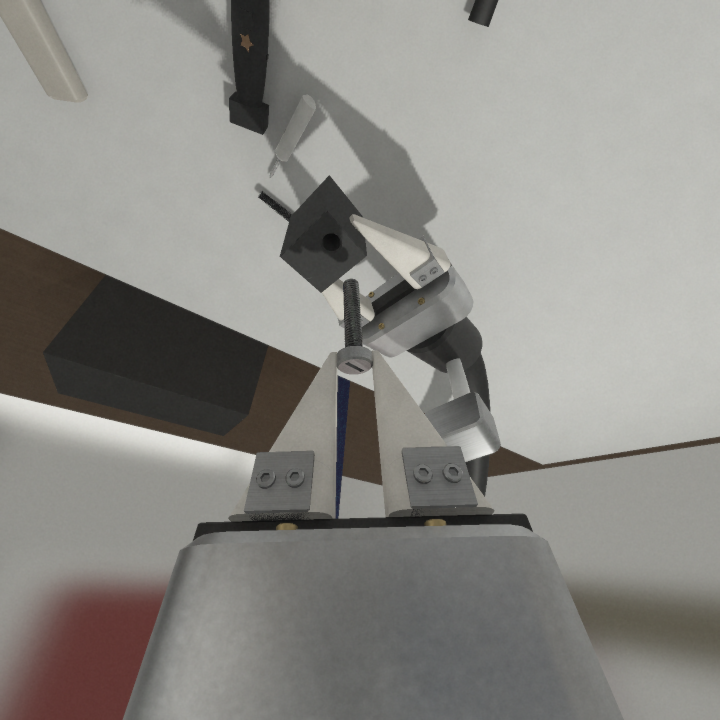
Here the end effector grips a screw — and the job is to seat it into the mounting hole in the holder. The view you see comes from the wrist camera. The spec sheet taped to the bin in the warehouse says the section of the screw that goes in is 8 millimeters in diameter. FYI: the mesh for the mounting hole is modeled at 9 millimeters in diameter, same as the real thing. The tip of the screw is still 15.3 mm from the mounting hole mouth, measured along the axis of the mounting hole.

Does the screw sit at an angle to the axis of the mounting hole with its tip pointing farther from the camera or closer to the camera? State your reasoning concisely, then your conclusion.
If it were straight, the screw would be seen about 33° from end-on
It's seen about 46° from end-on
Its rear end leans 46 - 33 = 13° farther from the camera, so its tip points closer to the camera
Answer: Closer
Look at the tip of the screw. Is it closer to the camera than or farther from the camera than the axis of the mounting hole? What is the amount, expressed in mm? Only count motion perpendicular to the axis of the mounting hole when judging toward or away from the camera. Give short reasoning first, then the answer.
Tip at (350, 284), mounting hole at (331, 243)
Gap along the axis ≈ 15.3 mm
Pushed straight in, it lands at (350, 267)
Its miss has a component of 23.8 px farther from the camera
Scale that way ≈ 1.87 px/mm
Offset = 23.8 / 1.87 = 12.7 mm
Answer: 12.7 mm farther
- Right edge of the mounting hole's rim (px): (340, 243)
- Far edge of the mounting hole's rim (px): (331, 252)
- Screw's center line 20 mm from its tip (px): (352, 316)
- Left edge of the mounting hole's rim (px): (322, 243)
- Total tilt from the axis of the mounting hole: 12 degrees
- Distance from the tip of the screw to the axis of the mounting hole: 16.0 mm
